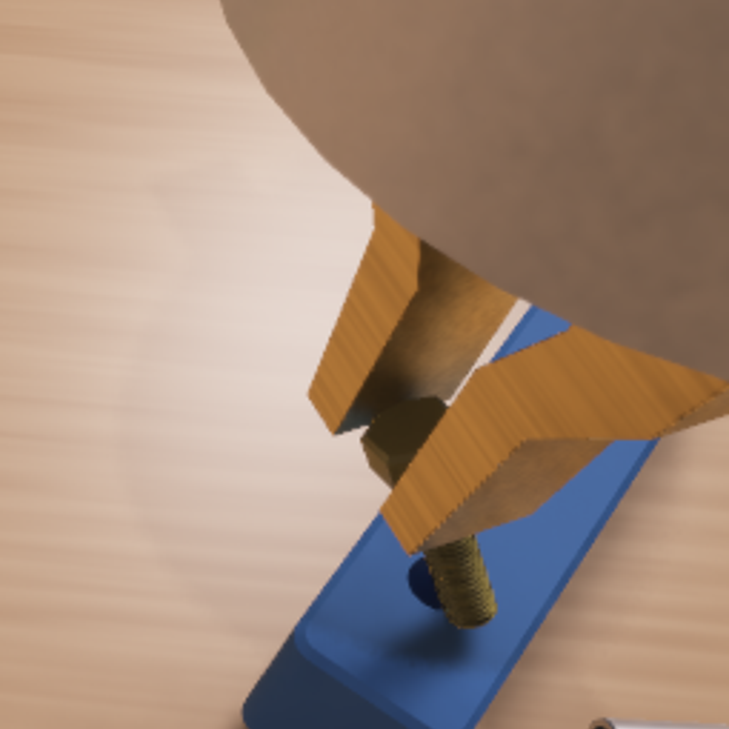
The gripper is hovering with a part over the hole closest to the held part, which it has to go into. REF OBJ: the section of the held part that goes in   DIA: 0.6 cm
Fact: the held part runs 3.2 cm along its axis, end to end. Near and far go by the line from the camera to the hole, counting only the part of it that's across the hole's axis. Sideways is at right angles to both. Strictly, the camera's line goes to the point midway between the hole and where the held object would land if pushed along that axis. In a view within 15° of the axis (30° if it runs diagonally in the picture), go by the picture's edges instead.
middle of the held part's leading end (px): [471, 610]
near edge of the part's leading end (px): [458, 628]
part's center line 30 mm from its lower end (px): [414, 439]
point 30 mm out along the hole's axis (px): [542, 459]
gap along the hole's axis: 2.6 mm
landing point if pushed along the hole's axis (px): [462, 619]

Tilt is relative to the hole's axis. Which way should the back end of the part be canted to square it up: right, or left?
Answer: It should be canted right.

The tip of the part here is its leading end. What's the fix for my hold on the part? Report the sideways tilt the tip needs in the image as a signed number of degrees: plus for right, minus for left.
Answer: -31.6°

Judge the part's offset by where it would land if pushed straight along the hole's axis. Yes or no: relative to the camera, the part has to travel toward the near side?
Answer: No

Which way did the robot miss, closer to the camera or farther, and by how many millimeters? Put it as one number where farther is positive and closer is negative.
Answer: -2.2 mm

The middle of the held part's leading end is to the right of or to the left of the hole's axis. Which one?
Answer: right

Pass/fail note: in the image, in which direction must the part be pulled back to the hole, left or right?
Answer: Left
